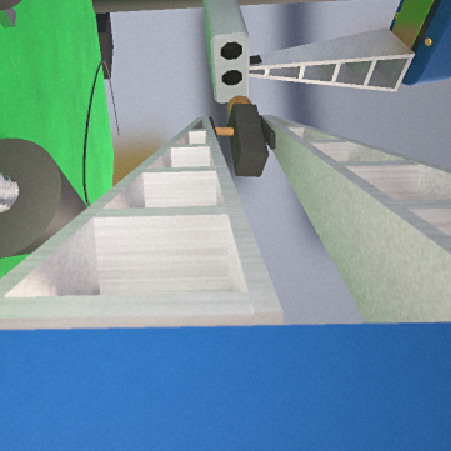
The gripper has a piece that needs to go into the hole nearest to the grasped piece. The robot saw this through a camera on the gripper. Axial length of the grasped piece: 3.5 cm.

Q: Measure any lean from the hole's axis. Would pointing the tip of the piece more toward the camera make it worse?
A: No
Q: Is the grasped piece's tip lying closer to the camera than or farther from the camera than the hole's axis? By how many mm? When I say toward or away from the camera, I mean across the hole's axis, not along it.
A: closer, 4.6 mm
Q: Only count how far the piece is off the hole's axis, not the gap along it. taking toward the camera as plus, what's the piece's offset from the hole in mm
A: +4.6 mm
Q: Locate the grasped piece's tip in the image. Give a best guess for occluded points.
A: x=239, y=103
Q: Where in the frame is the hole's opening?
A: x=232, y=77
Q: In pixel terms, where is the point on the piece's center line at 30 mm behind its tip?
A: x=249, y=154
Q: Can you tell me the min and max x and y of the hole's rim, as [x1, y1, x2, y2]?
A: [221, 69, 242, 85]
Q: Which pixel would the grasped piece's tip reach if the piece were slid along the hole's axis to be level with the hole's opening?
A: x=231, y=71
